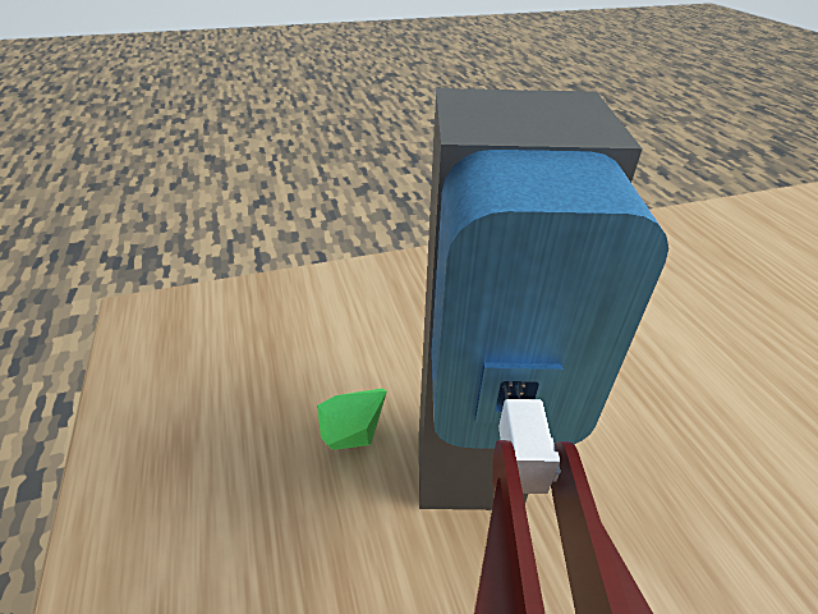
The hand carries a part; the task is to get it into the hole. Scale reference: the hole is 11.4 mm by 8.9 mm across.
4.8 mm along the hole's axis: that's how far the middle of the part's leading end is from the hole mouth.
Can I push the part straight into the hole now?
Yes. It's lined up and straight, so push it straight in.
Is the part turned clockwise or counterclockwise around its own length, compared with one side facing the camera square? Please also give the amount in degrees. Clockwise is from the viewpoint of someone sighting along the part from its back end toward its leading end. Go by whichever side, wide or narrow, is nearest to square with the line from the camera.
16° clockwise
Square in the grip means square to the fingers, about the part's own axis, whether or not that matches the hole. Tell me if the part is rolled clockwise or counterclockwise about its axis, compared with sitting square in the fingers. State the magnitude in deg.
0°
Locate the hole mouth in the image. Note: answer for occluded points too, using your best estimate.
[516, 397]
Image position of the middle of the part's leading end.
[519, 413]
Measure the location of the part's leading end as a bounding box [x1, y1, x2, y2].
[498, 398, 542, 428]
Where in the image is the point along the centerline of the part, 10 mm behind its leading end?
[526, 451]
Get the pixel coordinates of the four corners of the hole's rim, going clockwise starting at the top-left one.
[501, 381], [539, 381], [531, 412], [494, 412]
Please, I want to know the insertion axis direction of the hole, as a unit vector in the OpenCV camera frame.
[0.01, -0.65, 0.76]
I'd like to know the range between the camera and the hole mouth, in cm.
12.5 cm
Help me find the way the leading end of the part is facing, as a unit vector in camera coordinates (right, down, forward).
[0.01, -0.65, 0.76]
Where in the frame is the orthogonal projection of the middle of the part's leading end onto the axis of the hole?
[519, 413]
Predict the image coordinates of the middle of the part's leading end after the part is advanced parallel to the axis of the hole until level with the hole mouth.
[516, 397]
